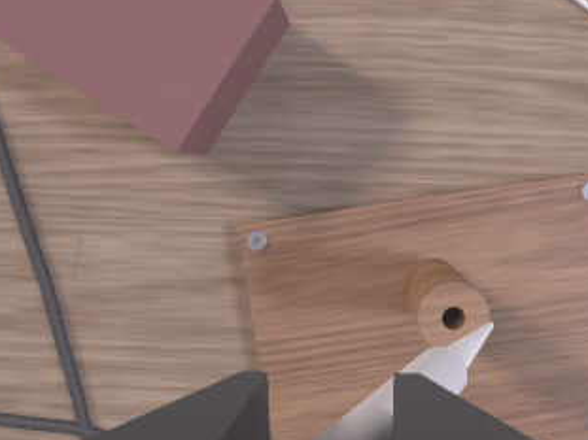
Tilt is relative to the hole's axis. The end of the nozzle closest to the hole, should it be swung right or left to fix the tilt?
It should be swung left.
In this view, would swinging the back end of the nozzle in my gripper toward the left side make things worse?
Yes
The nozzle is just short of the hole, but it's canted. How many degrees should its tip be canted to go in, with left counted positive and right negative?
+19.2°
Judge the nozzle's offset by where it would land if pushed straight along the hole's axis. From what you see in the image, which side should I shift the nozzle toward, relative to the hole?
The right
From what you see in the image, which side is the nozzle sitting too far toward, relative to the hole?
The left
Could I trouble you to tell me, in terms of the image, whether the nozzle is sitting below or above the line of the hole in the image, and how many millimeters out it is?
Above, 9.5 mm
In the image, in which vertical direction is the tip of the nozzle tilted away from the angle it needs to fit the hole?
Up
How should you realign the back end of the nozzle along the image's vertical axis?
Tilt it up
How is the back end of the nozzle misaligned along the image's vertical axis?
Tilted down
